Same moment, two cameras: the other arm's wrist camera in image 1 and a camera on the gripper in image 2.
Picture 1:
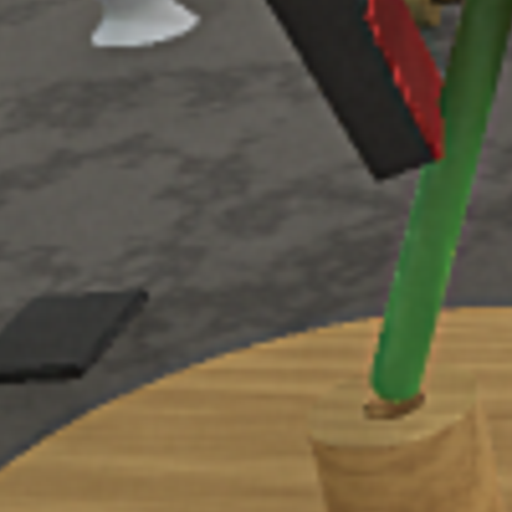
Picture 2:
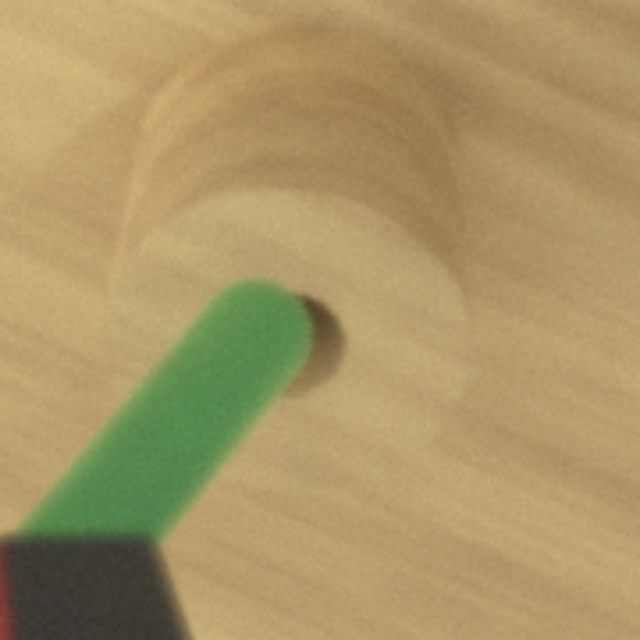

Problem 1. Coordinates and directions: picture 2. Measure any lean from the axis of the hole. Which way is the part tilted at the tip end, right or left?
Right

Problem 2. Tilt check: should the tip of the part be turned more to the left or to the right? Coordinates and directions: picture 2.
left

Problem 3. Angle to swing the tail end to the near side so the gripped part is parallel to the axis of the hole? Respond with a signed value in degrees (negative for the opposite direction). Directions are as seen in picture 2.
8

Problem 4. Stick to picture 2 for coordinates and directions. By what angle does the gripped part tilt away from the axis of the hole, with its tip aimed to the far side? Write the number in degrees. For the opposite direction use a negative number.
-8

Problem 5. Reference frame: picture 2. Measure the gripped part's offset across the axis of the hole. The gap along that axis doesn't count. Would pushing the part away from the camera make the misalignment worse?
No

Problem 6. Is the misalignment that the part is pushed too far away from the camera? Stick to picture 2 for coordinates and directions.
No
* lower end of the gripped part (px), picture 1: [390, 400]
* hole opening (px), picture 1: [393, 404]
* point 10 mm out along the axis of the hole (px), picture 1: [374, 318]
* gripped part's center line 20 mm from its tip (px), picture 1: [436, 216]
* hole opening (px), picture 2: [283, 344]
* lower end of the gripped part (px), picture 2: [280, 303]
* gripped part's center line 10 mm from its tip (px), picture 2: [180, 426]
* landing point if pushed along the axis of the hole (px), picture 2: [282, 276]
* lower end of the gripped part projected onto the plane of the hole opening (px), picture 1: [395, 422]
